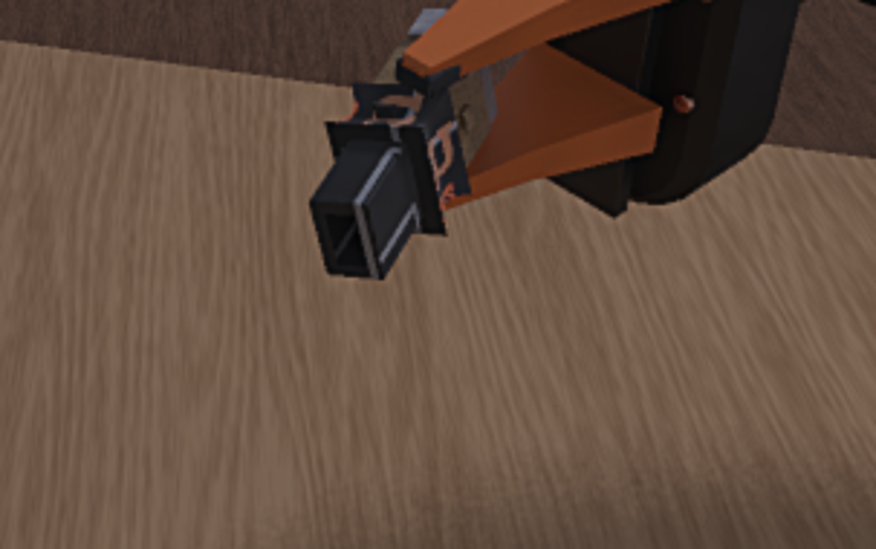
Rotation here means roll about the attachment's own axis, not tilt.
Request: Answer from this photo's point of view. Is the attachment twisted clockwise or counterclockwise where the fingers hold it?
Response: Counterclockwise
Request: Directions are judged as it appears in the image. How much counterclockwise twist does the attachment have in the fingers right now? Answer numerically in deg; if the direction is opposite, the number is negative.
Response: +17
